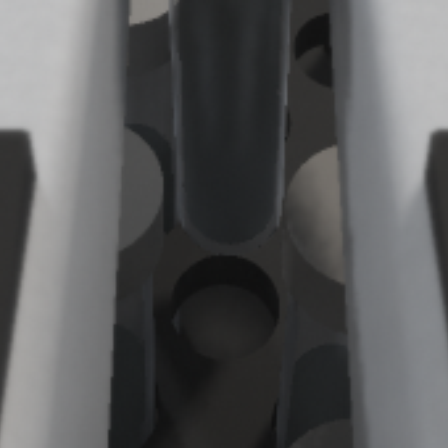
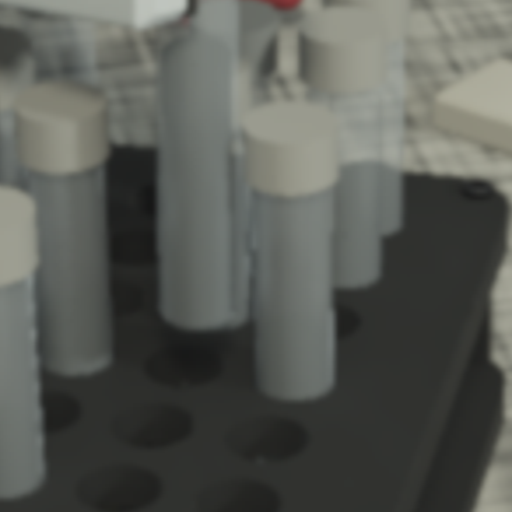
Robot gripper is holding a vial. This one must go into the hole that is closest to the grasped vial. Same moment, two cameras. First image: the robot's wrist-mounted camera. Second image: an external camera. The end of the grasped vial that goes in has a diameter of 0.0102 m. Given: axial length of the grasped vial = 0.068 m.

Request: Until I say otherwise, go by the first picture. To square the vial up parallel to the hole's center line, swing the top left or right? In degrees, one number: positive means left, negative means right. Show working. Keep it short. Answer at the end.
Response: Tip at [230, 212]
30 mm back along its center line: [229, 19]
If it were straight, that would be at [238, 21]
The difference has a component of 9.1 px left
At about 11.93 px/mm, that's 9.1 / 11.93 = 0.8 mm
Its top leans asin(0.8 / 30) = 2° that way, so its tip points right
=> -2
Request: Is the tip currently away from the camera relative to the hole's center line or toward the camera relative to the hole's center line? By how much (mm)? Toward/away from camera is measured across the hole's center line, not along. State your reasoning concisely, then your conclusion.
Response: The first picture: tip at [230, 212], hole at [225, 305]
The second picture: tip at [198, 312], hole at [183, 365]
Let g be the gap along the axis, d the offset away from the first picture's camera, and s the offset to the right in the first picture
s ≈ 0.1 mm
In the first picture it looks 8.5 mm out along the axis: 0.45 g + 0.89 d = 8.5
In the second picture it looks 6.9 mm out along the axis: 0.86 g - 0.44 d - 0.26 s = 6.9
Solving: g = 10.3 mm, d = 4.4 mm
=> 4.4 mm away
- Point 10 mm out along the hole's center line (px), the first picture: [227, 254]
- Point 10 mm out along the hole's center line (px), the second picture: [181, 301]
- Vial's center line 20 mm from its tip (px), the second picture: [197, 176]
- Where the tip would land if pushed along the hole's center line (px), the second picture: [200, 379]
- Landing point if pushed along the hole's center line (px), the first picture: [227, 265]
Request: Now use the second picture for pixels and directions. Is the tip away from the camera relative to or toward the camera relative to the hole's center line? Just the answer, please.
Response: Toward
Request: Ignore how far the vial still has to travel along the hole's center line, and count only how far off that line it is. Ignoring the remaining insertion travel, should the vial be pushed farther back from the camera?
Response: Yes.
